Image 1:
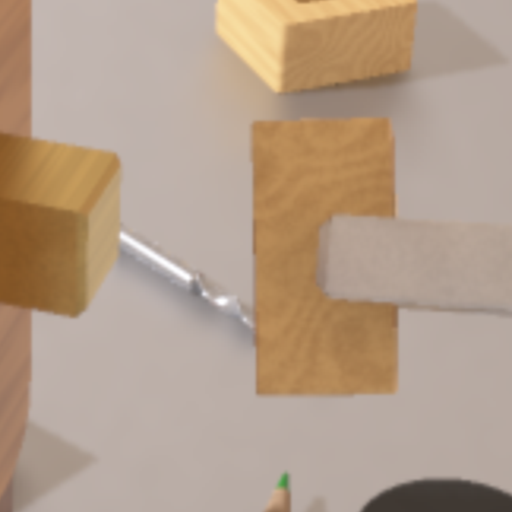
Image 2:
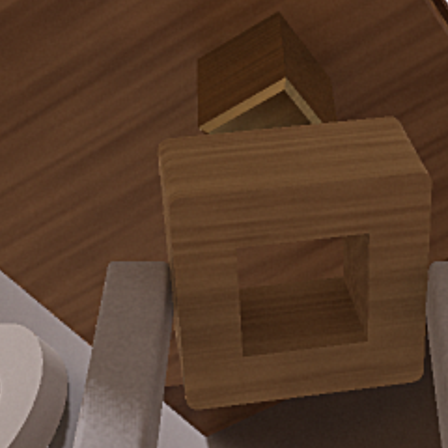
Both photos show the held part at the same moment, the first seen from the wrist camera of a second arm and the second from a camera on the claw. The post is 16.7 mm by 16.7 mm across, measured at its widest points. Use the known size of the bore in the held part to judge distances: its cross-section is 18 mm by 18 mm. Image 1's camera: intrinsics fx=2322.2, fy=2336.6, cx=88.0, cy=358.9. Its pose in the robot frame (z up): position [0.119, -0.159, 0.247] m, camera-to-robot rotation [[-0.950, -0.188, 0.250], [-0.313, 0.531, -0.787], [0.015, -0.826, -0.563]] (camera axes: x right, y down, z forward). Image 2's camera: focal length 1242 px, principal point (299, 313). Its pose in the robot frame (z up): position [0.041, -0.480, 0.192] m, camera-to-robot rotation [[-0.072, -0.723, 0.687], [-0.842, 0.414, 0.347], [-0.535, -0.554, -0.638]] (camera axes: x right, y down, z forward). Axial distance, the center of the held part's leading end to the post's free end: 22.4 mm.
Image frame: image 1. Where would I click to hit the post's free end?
(104, 236)
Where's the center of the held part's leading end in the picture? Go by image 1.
(264, 262)
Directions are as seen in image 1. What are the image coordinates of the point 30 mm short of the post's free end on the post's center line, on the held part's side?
(318, 276)
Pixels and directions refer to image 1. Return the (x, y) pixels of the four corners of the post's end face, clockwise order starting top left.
(121, 164), (118, 255), (86, 309), (88, 216)
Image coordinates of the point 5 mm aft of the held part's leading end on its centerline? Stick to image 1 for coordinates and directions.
(301, 262)
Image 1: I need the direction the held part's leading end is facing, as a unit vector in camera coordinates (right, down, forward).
[-0.99, 0.02, 0.15]
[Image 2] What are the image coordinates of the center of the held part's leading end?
(283, 232)
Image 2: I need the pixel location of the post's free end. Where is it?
(270, 141)
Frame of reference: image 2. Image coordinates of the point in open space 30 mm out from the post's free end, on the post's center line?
(282, 270)
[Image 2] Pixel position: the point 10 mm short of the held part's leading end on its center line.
(295, 268)
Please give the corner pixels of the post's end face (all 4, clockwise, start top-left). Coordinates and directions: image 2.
(207, 132), (284, 89), (332, 149), (258, 189)
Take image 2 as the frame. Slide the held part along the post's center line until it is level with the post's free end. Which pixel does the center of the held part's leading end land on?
(274, 138)
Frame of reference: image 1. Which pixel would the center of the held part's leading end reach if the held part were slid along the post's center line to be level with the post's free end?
(105, 233)
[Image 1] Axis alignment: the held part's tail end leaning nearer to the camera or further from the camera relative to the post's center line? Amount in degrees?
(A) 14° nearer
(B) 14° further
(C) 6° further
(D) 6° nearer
C
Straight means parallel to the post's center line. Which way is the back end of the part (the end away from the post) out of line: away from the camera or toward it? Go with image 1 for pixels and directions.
Away from the camera
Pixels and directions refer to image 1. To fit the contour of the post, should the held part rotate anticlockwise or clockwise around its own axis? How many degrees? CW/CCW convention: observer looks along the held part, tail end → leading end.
33° anticlockwise
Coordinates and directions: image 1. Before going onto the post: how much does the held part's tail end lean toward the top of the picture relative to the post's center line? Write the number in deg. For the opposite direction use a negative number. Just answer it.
12
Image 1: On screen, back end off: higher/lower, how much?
Higher, 12°
